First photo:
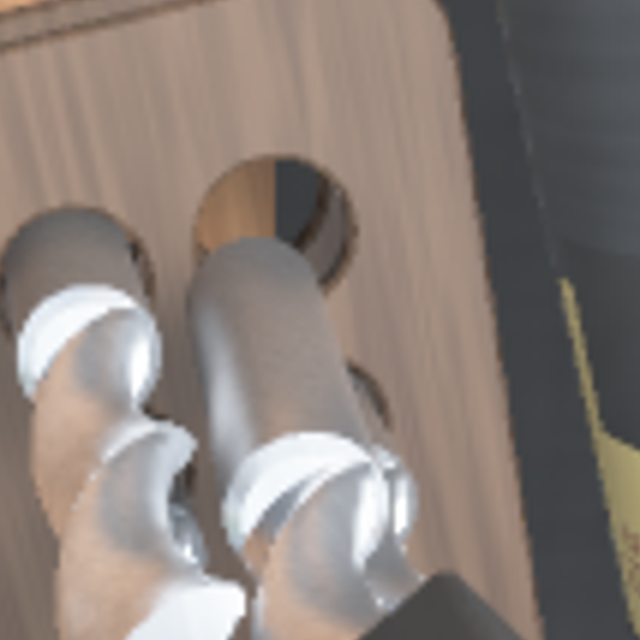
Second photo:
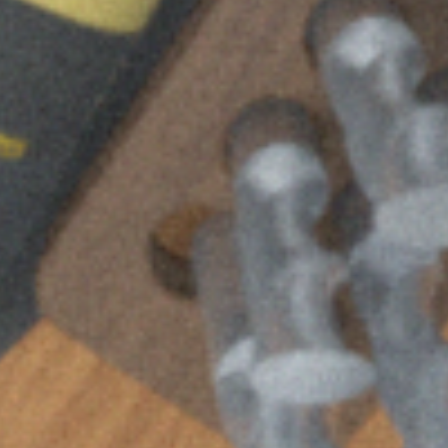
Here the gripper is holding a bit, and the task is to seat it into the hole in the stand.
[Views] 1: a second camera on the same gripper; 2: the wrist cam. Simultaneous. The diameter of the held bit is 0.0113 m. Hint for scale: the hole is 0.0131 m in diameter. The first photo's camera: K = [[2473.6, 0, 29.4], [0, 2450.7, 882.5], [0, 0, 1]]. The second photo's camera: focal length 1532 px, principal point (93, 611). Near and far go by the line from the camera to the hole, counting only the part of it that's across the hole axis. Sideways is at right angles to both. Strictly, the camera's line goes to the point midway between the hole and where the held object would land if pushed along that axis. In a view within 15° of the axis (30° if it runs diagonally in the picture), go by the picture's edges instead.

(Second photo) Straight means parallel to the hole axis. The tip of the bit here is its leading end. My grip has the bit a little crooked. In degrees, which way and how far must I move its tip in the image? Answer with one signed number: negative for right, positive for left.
-4°
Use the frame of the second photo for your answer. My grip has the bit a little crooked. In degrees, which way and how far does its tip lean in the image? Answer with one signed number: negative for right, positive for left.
4°
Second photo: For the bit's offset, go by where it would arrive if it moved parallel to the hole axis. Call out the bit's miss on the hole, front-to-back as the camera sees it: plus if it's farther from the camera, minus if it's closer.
-1 mm
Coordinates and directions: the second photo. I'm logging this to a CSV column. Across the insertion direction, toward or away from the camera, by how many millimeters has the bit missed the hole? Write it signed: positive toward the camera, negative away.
1
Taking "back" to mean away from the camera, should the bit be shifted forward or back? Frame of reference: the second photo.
back
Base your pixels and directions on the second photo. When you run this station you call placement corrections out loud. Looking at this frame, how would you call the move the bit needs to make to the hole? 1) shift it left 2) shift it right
1
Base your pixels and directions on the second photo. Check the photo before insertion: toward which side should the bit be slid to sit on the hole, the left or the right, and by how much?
The left, 5 mm
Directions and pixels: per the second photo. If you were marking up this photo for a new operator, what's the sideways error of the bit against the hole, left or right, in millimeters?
Right, 5 mm
